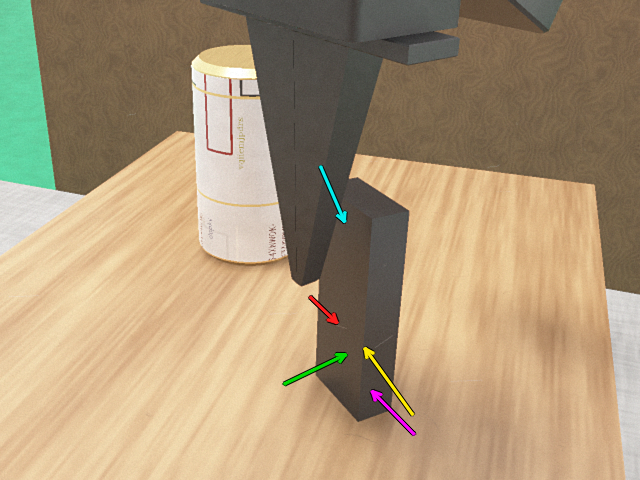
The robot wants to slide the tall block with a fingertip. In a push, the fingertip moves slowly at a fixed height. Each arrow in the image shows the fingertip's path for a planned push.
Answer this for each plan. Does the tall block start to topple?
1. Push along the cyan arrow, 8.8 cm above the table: Yes
